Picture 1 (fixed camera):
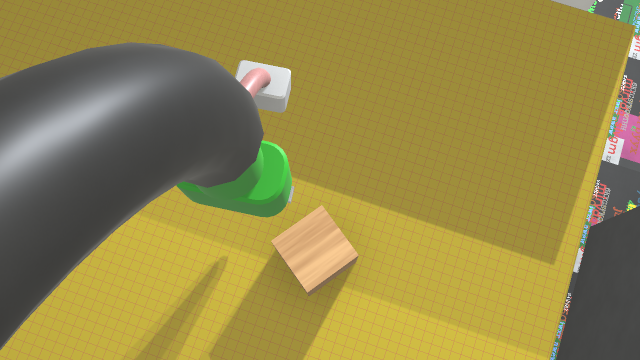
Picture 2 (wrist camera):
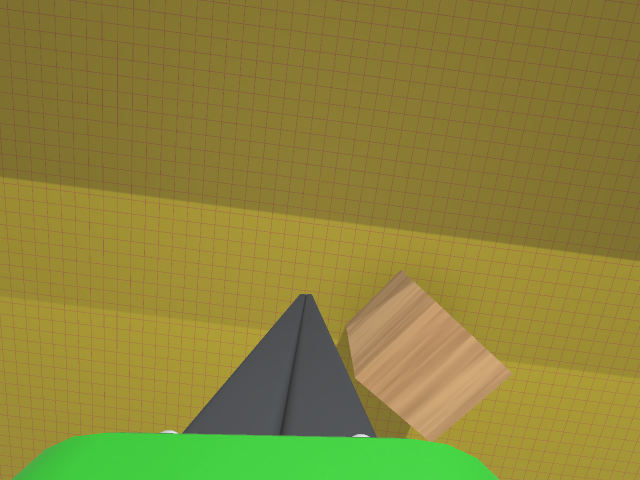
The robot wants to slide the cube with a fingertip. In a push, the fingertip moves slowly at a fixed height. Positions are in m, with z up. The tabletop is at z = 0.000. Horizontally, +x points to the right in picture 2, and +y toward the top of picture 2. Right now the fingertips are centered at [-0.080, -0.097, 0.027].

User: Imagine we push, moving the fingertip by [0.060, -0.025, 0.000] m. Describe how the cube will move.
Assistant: It slides along with almost no turn.

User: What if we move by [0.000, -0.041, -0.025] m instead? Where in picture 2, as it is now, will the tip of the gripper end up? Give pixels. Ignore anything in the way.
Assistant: [308, 340]
